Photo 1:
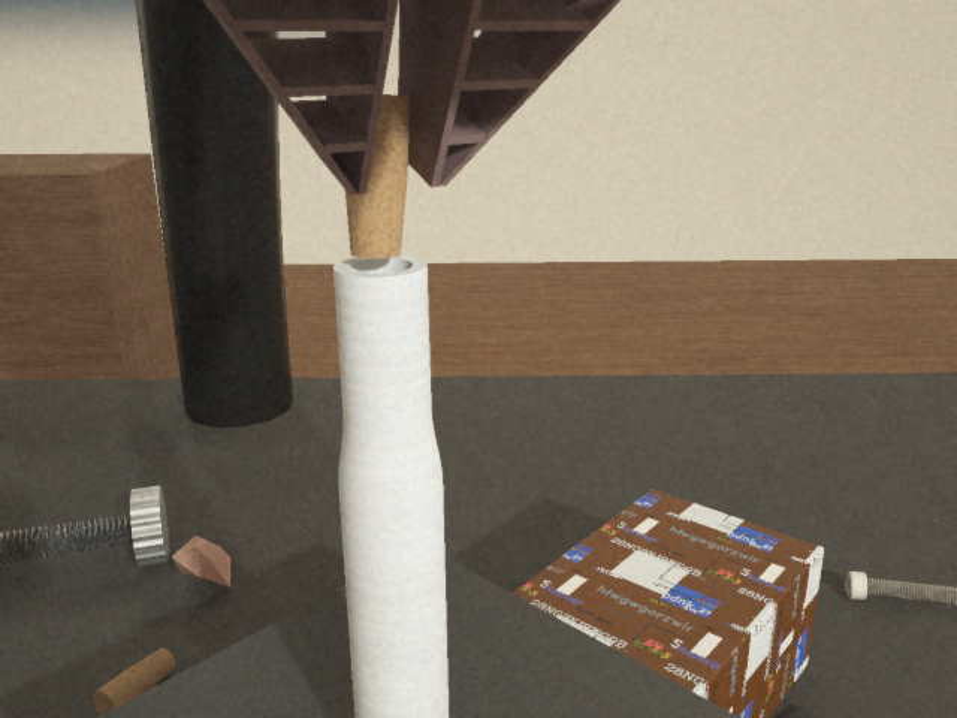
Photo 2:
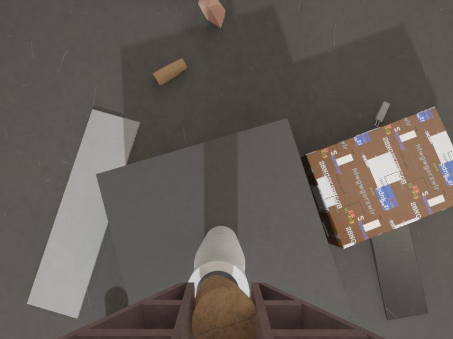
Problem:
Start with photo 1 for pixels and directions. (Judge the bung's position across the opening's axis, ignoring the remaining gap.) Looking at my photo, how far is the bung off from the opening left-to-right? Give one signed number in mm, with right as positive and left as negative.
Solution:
-0.8 mm

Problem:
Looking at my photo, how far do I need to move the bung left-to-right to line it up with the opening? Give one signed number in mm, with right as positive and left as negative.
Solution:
+0.8 mm

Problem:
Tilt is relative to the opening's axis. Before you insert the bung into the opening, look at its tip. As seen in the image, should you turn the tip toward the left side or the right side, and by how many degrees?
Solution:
The right side, 2.9 degrees

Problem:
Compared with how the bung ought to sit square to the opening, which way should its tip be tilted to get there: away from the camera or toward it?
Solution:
Away from the camera

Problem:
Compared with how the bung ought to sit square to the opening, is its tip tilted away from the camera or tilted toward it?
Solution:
Toward it

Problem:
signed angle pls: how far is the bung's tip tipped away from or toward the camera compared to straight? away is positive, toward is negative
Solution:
-6.1°
